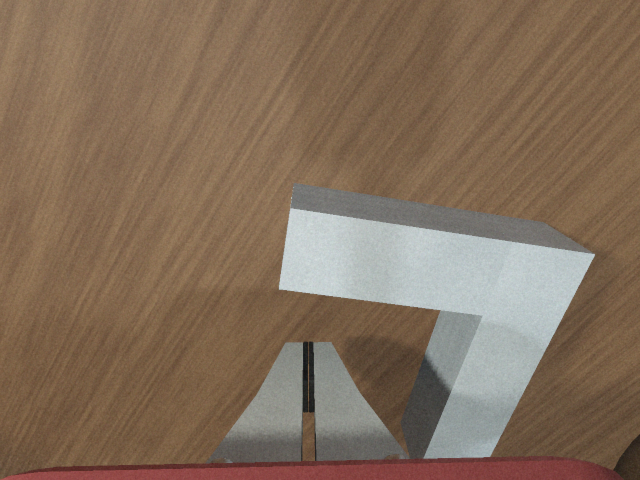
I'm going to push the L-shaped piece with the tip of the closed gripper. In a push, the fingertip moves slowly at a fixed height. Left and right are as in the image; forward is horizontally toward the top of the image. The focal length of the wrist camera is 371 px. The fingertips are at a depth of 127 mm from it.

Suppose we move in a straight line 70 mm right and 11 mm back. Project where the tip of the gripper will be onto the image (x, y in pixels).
[502, 376]

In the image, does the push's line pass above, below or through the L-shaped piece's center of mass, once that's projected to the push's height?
Below it

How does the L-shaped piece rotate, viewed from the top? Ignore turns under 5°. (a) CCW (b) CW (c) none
a
